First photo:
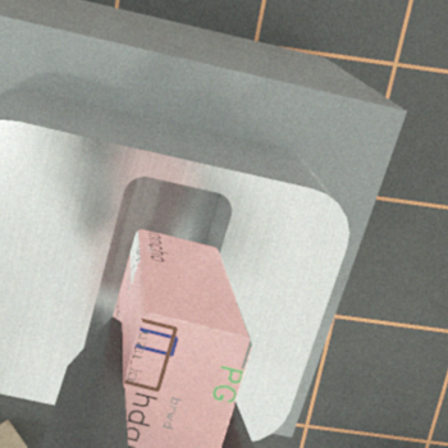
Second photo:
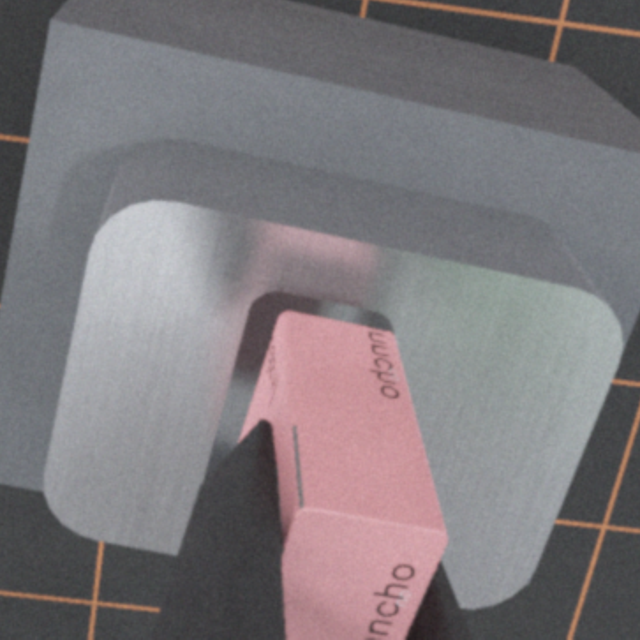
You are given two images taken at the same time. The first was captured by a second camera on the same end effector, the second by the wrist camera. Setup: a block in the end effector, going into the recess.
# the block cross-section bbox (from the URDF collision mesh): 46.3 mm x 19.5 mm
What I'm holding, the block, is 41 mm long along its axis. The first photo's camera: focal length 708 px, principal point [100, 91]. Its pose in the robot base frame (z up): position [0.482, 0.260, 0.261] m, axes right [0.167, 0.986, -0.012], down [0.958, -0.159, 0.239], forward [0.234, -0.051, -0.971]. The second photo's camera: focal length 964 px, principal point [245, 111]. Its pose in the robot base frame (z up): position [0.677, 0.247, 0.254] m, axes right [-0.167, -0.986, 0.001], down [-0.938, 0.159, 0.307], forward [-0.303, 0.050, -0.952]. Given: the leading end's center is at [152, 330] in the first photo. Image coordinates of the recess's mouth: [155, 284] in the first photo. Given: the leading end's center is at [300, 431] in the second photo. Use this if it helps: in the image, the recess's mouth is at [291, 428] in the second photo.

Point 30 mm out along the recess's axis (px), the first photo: [164, 360]
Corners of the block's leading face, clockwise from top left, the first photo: [137, 227], [220, 248], [167, 429], [87, 409]
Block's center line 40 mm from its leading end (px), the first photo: [163, 442]
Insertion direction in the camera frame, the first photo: [0.01, -0.24, 0.97]
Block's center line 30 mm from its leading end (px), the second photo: [315, 580]
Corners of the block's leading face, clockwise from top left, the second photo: [281, 308], [397, 332], [318, 541], [213, 522]
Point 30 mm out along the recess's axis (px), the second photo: [300, 551]
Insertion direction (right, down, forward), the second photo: [0.00, -0.31, 0.95]
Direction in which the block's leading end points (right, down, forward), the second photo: [-0.02, -0.39, 0.92]
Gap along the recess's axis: 9.7 mm
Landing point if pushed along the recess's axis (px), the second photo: [297, 398]
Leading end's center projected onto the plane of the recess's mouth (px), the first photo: [150, 308]
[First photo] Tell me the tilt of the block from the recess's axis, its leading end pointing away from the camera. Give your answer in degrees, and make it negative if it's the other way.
5
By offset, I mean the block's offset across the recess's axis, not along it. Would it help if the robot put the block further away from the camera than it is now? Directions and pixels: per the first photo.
No
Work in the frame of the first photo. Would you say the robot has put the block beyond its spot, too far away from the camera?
Yes
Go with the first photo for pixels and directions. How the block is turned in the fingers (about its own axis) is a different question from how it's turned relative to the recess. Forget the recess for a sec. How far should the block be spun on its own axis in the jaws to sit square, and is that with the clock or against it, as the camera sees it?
24 degrees with the clock
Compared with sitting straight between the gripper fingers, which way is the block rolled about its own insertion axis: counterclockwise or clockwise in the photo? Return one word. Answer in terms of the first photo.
counterclockwise
